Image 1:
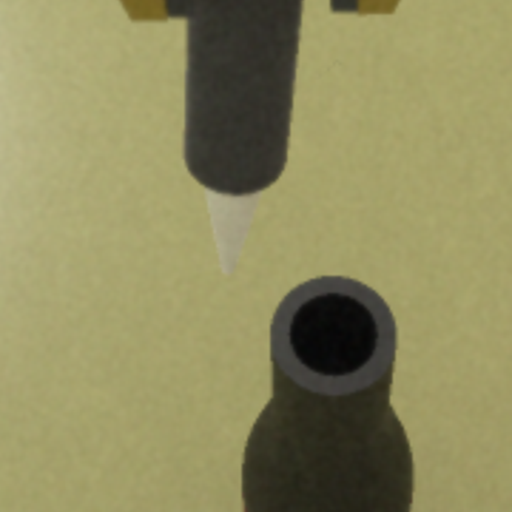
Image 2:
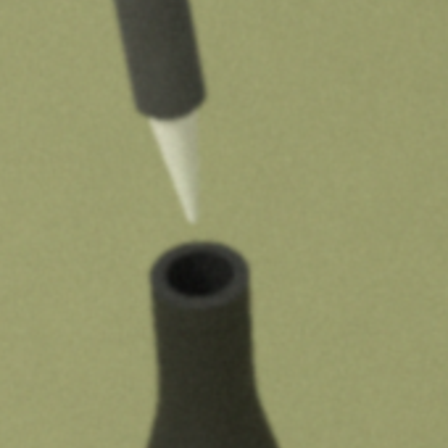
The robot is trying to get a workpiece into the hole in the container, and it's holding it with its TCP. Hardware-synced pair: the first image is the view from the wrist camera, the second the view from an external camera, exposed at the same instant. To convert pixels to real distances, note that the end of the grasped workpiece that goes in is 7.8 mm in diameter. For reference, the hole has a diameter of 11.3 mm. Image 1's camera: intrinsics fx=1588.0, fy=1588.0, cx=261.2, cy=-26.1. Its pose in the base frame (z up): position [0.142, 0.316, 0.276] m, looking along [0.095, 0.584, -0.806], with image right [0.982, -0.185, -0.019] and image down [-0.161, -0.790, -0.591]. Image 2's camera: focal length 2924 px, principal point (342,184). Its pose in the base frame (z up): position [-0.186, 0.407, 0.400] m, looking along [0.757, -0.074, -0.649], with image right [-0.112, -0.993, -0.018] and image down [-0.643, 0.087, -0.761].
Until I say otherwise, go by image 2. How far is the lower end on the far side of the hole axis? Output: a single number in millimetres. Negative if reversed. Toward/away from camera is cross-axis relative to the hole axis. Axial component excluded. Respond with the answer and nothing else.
-12.7
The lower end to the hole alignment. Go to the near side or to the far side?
far side
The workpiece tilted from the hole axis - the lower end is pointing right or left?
right
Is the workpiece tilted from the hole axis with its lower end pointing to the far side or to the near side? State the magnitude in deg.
5° to the near side
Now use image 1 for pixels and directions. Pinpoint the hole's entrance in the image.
(333,334)
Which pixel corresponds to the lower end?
(228,268)
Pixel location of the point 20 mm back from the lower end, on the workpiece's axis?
(234,166)
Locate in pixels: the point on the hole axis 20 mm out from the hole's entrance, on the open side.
(336,264)
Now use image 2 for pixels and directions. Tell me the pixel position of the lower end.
(194,219)
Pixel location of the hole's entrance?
(199,274)
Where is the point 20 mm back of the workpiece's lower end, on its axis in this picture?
(173,111)
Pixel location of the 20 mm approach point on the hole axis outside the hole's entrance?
(193,179)
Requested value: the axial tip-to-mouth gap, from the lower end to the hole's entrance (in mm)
22.8
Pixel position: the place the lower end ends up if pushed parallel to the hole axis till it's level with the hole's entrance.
(201,328)
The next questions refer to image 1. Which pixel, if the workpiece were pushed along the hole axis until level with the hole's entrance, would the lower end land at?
(234,347)
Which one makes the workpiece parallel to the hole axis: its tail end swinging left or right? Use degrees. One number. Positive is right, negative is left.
-4
